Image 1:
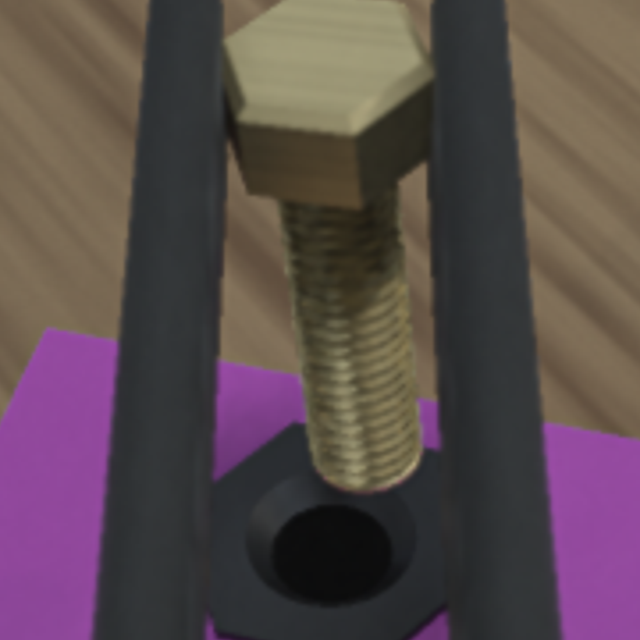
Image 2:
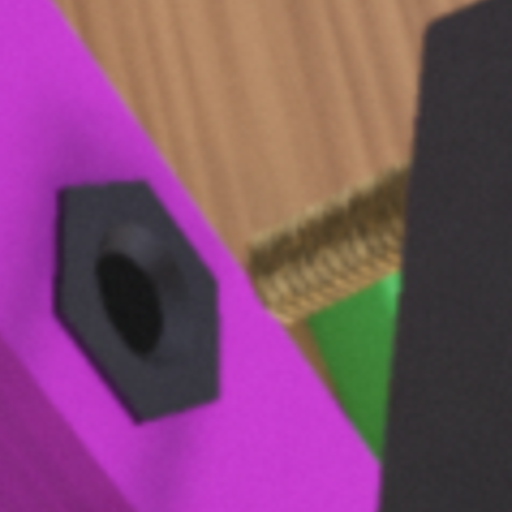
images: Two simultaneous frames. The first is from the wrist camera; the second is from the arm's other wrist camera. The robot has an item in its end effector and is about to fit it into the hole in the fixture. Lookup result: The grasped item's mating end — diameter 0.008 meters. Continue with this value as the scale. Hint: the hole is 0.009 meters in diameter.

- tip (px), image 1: (366, 451)
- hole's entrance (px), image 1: (331, 536)
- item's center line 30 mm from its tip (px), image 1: (330, 130)
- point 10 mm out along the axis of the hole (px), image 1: (327, 446)
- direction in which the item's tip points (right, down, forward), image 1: [0.08, 0.79, 0.61]
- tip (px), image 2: (272, 279)
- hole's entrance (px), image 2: (146, 294)
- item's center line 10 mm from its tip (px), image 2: (371, 229)
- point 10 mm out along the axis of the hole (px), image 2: (245, 251)
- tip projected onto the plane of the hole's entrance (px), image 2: (164, 326)
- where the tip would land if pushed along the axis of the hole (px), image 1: (369, 549)
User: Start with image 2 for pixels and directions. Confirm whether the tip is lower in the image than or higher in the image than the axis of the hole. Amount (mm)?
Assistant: lower, 3.0 mm
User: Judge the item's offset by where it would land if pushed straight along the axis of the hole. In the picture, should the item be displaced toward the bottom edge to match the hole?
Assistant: No
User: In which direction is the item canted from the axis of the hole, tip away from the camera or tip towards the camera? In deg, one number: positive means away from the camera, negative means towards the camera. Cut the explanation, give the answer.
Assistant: 1
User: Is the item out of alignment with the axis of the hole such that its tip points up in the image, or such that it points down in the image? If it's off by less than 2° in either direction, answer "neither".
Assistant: down
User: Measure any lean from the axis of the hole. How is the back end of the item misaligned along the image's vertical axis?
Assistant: Tilted up
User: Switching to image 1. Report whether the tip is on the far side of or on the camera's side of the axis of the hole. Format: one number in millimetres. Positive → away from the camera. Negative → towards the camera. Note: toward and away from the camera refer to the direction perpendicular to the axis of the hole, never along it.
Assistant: -1.3
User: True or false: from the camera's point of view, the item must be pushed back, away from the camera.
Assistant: True
